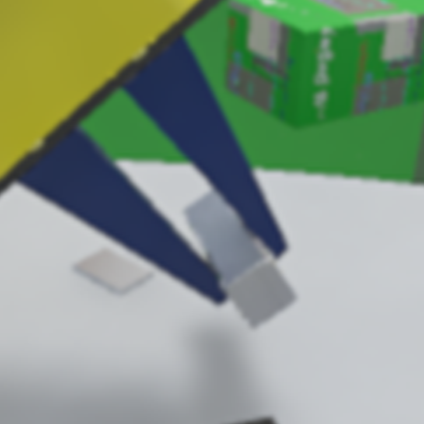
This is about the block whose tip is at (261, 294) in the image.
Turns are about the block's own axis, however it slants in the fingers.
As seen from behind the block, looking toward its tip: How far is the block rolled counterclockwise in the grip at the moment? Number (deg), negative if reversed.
+6
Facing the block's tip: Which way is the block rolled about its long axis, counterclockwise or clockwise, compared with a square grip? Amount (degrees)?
Clockwise, 6 deg
